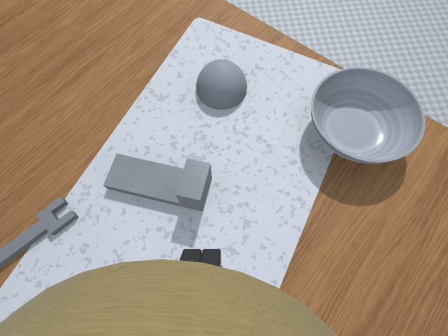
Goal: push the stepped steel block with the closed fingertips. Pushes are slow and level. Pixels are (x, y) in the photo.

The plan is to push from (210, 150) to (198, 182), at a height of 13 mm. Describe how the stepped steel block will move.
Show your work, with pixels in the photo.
In the photo, it goes mostly down.
The center of mass is at (171, 182).
The push's line passes right of the center of mass.
Pushing down, right of the center of mass, turns it clockwise.
Answer: It slides, and turns clockwise by about 30° (seen from above).
